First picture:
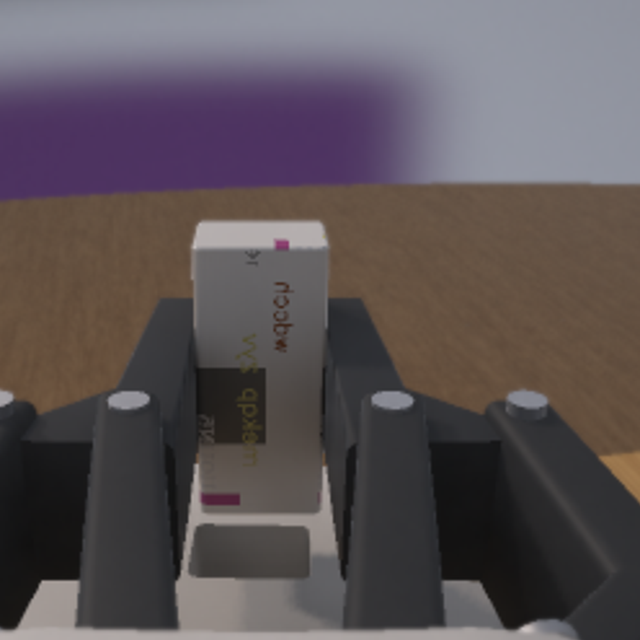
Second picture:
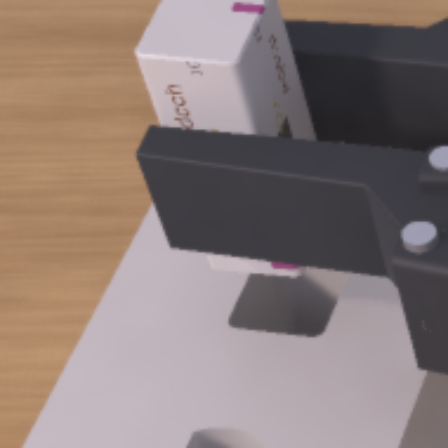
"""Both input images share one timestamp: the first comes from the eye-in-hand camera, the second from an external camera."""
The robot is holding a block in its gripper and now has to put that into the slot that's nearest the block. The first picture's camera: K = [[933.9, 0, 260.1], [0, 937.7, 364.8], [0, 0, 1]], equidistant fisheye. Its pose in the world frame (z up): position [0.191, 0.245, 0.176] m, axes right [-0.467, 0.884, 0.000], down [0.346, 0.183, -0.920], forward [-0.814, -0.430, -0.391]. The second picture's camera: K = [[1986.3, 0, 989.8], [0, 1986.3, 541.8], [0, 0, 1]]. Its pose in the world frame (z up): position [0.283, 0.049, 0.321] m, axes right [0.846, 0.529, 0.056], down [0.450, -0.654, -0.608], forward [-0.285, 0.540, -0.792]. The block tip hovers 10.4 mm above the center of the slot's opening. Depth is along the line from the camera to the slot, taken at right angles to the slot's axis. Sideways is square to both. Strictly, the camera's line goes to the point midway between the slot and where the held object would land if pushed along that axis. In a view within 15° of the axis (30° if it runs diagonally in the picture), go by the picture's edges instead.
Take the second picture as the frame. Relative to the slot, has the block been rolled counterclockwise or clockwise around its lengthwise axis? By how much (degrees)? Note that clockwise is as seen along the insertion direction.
2° counterclockwise

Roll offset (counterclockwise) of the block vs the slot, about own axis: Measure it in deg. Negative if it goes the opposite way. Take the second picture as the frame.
2

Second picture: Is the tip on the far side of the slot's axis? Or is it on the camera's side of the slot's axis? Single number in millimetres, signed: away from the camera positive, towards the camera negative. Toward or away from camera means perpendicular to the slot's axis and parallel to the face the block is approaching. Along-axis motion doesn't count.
2

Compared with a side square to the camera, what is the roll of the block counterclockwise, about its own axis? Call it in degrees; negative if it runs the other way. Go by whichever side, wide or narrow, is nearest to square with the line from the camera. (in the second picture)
-28

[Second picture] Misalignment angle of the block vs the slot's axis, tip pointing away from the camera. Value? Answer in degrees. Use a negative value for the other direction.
0

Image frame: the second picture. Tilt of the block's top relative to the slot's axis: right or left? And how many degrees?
0°
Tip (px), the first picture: (260, 490)
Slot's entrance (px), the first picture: (250, 550)
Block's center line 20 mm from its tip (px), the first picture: (260, 372)
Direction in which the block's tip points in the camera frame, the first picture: [0.00, 0.92, 0.39]
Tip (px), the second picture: (273, 233)
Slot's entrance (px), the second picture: (292, 289)
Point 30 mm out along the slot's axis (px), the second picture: (247, 143)
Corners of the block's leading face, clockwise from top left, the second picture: (244, 188), (335, 197), (302, 279), (208, 270)
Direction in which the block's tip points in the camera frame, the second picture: [-0.06, 0.61, 0.79]
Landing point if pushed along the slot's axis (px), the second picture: (288, 281)
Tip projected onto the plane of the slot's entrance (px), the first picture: (260, 546)

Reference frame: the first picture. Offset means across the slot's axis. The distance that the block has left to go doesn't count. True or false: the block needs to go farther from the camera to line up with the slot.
False

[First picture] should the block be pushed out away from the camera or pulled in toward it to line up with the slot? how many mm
pulled in toward the camera, 1 mm
